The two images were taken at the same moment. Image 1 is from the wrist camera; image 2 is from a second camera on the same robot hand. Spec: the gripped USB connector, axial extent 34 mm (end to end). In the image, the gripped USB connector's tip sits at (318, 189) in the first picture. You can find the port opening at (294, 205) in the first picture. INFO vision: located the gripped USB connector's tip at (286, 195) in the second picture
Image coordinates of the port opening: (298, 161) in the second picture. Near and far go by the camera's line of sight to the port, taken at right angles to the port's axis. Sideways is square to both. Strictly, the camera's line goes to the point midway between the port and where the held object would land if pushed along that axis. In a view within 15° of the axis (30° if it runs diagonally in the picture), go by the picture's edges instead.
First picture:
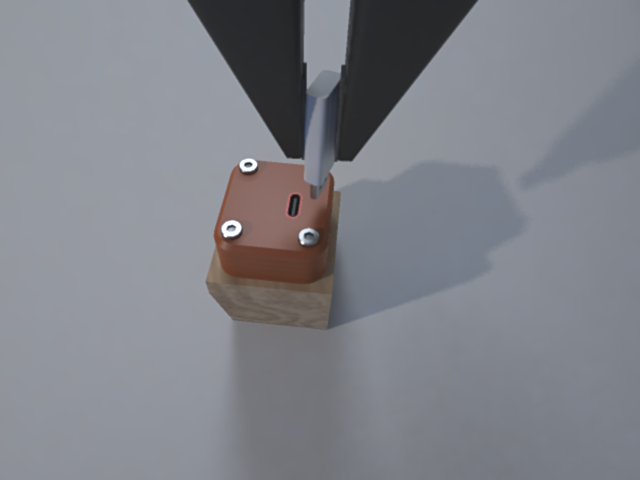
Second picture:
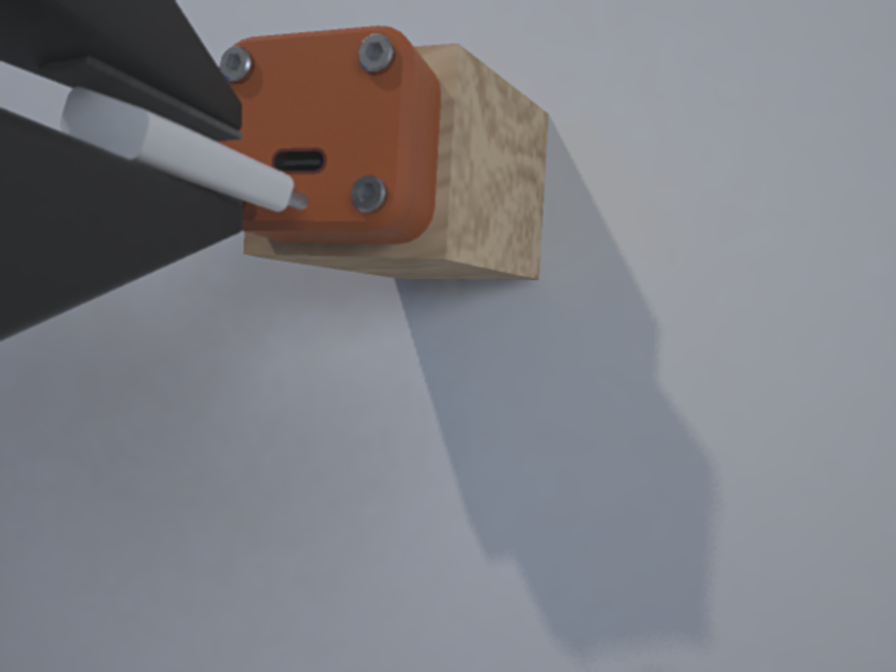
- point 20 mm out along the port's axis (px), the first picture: (293, 154)
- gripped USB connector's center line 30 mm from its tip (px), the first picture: (323, 99)
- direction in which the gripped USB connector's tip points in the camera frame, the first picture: [-0.04, 0.60, 0.80]
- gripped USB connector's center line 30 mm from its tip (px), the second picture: (135, 135)
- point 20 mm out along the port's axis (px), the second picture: (219, 120)
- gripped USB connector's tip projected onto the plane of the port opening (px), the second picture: (305, 203)
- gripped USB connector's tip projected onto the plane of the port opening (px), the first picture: (317, 203)

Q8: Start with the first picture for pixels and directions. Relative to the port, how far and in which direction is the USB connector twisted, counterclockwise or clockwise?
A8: It's twisted 18° clockwise.

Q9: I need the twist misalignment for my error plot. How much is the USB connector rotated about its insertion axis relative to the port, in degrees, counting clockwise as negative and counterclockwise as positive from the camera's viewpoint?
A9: -18°

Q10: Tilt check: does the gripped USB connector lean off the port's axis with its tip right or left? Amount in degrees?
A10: 0 degrees

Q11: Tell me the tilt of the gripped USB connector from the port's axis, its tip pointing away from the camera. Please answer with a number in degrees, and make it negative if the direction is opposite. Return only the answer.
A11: -1

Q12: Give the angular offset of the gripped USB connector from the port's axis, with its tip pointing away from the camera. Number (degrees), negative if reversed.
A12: -1

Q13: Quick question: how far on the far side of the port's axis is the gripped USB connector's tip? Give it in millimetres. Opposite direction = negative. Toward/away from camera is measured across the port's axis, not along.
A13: 0.9

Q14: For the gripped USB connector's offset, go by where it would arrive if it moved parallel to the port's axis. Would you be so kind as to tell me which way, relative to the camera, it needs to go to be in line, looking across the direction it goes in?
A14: Toward the camera

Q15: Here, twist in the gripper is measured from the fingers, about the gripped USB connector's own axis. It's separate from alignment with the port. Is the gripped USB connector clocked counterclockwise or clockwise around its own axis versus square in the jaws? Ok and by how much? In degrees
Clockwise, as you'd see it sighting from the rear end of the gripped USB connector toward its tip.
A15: clockwise, 21 degrees

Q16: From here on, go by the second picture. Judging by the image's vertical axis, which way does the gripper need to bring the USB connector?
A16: Up

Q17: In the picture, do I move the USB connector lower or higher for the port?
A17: Move it higher in the picture.
